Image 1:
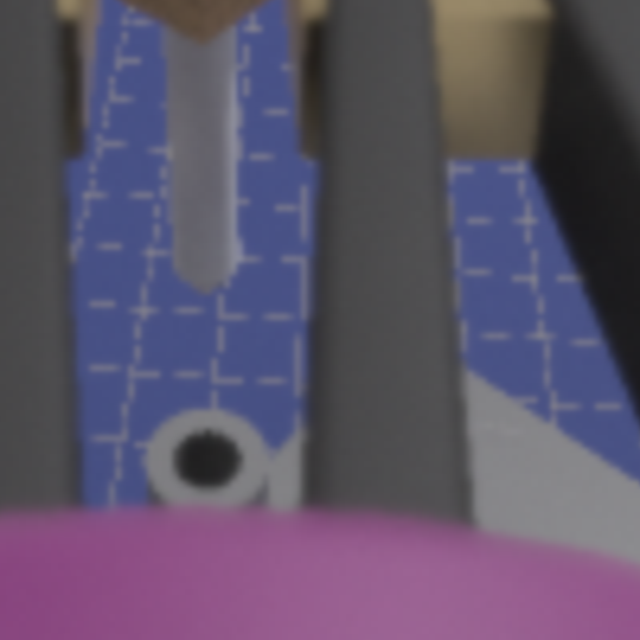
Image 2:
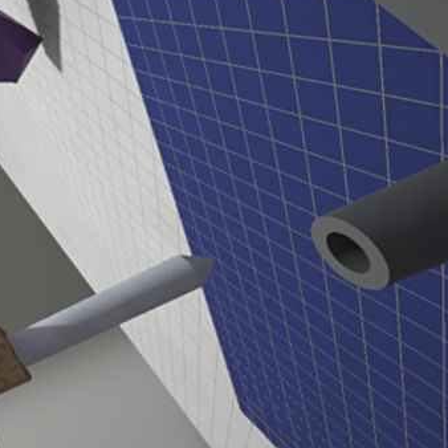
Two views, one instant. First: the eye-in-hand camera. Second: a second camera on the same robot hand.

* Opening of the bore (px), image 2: (347,252)

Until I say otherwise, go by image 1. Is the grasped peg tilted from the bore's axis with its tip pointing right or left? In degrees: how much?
Right, 1 degree

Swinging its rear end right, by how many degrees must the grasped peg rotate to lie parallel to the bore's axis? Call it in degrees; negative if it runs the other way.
1
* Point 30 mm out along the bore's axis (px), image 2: (146,338)
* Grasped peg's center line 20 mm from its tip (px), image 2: (103,311)
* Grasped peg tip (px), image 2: (212,260)
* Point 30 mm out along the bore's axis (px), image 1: (208,247)
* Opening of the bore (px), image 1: (207,459)
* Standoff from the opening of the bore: 12.2 mm
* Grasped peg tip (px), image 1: (206,289)

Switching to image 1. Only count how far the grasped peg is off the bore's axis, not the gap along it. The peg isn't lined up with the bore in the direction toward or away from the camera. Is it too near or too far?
Too far

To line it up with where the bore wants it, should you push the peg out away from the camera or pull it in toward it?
Pull in
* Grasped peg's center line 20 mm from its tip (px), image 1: (202,145)
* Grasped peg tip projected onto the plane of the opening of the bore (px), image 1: (205,369)
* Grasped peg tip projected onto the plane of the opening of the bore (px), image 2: (286,226)
